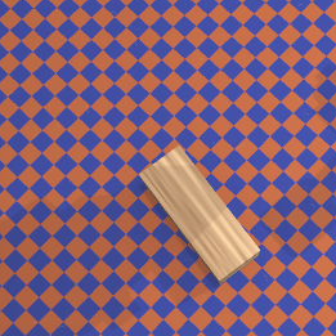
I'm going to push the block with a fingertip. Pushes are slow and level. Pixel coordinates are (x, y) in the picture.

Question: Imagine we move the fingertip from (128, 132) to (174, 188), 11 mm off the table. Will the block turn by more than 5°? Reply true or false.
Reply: false

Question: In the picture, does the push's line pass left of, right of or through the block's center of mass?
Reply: Through it
